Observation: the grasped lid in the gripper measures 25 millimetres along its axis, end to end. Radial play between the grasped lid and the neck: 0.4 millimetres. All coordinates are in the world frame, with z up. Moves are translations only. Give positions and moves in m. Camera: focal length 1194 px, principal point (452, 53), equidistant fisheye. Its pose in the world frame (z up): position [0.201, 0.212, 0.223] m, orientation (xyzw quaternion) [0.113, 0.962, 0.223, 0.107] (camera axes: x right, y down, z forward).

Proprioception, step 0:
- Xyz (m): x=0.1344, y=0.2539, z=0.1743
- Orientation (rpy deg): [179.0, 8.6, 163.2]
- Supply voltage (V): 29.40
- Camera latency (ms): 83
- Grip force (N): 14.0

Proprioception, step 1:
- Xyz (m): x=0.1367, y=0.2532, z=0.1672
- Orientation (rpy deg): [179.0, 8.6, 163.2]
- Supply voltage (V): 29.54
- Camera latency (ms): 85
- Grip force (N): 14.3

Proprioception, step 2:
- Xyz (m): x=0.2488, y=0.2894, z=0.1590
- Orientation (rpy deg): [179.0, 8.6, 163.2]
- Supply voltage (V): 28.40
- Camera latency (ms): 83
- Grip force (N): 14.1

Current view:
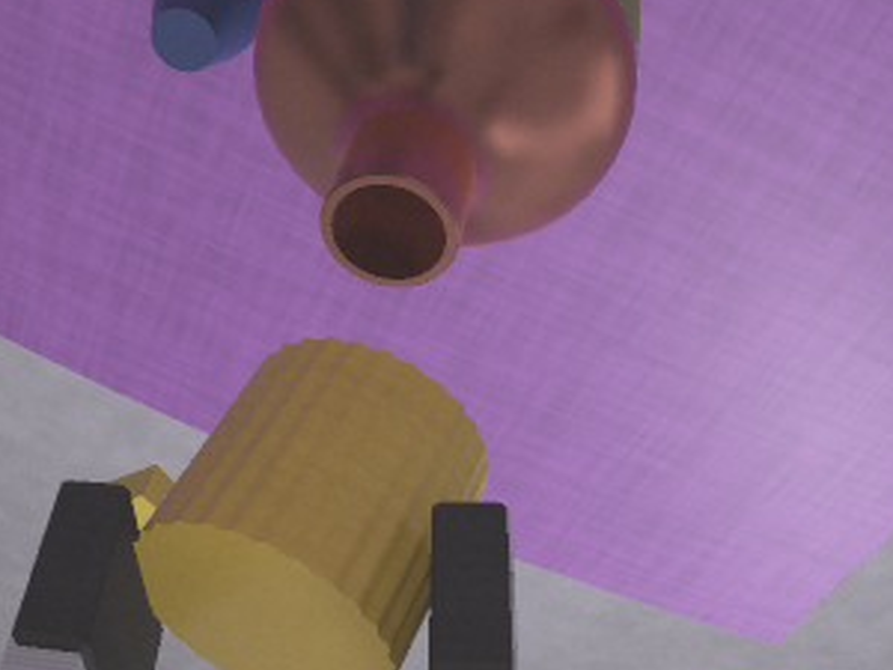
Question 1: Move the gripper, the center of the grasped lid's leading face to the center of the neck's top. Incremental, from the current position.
x=0.0101, y=0.0071, z=-0.0474
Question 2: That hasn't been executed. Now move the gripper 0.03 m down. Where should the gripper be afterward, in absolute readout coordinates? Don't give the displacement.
x=0.2488, y=0.2894, z=0.1290
